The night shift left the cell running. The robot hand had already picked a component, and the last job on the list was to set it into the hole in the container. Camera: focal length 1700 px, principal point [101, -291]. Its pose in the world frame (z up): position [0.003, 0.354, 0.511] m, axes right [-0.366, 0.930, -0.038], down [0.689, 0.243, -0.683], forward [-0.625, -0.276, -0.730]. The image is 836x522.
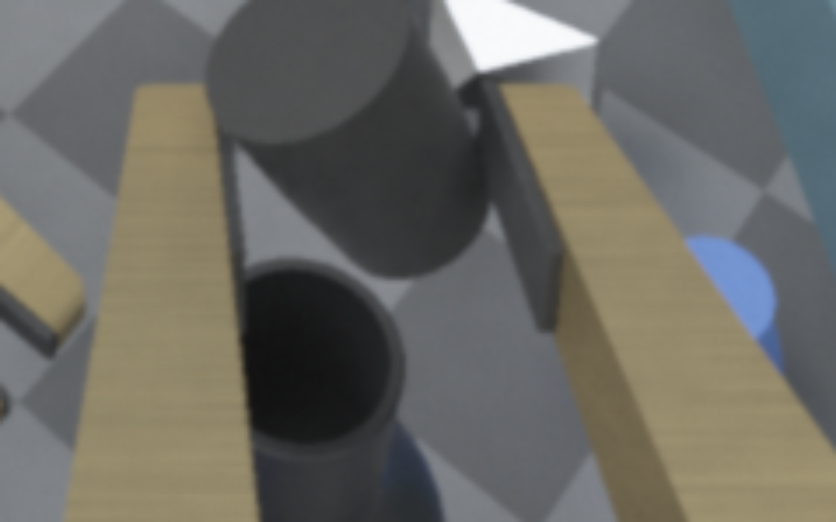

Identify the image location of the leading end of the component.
[413, 205]
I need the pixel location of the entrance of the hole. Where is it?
[298, 353]
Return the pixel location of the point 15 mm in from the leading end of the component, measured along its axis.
[346, 108]
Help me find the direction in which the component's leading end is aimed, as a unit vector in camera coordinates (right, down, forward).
[0.49, 0.72, 0.49]
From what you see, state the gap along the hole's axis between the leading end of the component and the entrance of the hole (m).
0.024
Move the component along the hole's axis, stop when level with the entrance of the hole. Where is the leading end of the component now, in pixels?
[386, 328]
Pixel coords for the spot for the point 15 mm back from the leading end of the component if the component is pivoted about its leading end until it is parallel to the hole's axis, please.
[432, 113]
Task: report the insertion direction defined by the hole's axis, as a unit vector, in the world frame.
[0.08, 0.00, -1.00]
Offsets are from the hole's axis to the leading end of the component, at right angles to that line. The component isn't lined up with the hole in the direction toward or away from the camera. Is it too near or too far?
Too far
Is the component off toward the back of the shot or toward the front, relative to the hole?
Toward the back
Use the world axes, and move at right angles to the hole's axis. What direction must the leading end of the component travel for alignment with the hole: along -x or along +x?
+x
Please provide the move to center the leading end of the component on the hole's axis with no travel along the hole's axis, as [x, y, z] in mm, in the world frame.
[5.8, -7.8, 0.5]
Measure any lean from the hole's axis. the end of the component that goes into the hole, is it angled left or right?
right
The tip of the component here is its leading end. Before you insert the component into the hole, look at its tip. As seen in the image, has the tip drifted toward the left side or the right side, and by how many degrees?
The right side, 30 degrees
